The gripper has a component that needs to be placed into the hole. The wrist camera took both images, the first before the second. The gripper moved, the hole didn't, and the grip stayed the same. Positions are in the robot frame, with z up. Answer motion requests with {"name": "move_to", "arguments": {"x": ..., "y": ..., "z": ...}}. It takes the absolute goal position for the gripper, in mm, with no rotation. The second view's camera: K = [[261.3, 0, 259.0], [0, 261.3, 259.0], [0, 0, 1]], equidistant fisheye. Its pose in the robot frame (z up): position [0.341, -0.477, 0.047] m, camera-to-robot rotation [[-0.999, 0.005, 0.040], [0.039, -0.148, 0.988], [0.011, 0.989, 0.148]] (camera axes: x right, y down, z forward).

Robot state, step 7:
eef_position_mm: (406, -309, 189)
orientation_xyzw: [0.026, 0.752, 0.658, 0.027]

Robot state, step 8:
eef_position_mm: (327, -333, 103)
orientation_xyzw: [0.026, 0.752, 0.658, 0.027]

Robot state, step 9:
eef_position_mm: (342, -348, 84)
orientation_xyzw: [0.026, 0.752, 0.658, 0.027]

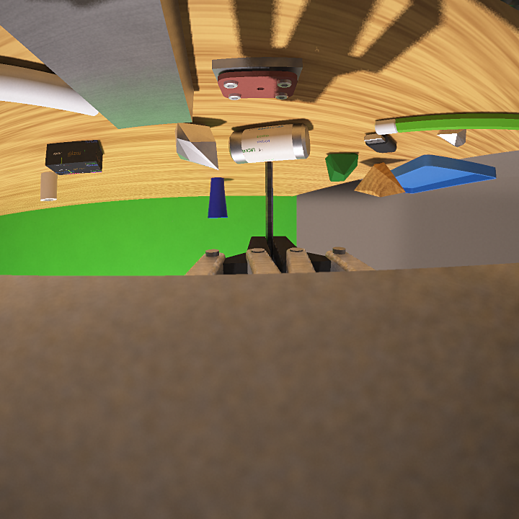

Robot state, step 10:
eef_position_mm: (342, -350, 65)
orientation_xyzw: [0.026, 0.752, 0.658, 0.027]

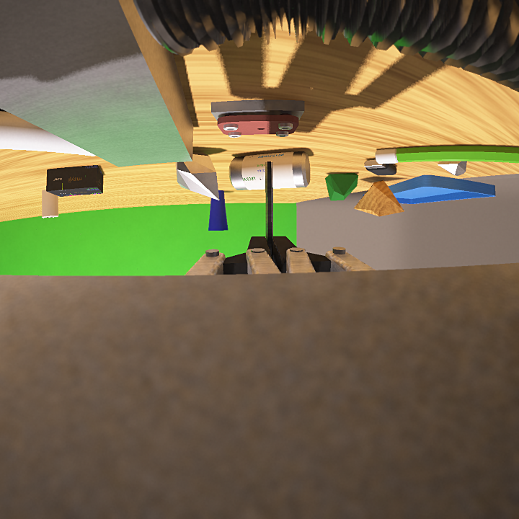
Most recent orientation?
[0.026, 0.752, 0.658, 0.027]
